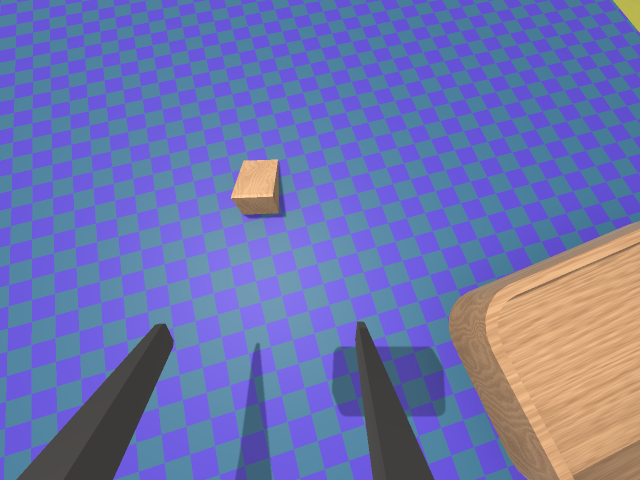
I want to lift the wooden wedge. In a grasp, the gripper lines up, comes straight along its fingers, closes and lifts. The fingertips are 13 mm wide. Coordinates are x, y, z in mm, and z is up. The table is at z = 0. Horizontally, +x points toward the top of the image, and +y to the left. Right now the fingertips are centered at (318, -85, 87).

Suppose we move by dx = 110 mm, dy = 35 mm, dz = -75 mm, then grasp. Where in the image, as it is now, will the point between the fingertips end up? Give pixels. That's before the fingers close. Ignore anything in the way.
(244, 174)

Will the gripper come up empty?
No

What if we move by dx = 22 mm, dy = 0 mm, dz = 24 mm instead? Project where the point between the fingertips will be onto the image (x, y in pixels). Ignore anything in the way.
(252, 262)

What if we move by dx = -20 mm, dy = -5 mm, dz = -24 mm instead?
(281, 377)

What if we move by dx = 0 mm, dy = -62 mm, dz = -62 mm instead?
(387, 326)

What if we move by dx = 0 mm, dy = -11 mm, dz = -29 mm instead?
(298, 328)

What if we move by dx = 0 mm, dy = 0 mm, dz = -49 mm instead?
(280, 327)

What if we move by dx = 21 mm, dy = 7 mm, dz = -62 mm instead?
(272, 291)

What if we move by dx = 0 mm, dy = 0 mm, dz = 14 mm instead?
(255, 333)
